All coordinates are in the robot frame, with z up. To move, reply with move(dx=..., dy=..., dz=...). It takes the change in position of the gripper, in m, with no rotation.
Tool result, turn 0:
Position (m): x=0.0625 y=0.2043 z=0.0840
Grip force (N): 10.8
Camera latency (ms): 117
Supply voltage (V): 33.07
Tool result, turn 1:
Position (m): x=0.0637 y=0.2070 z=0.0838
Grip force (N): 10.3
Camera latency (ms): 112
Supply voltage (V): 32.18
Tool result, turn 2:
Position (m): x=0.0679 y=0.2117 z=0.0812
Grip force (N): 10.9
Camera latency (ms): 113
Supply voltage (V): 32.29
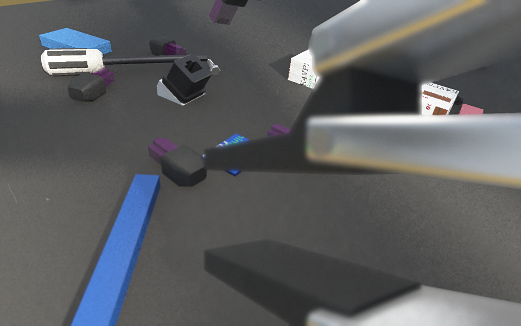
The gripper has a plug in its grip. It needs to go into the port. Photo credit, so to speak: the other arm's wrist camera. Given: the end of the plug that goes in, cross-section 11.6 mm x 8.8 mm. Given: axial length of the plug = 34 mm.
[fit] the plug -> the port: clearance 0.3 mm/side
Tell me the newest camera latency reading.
113 ms

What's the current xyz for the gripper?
x=0.0679 y=0.2117 z=0.0812

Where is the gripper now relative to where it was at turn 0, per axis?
x=0.0054 y=0.0074 z=-0.0028
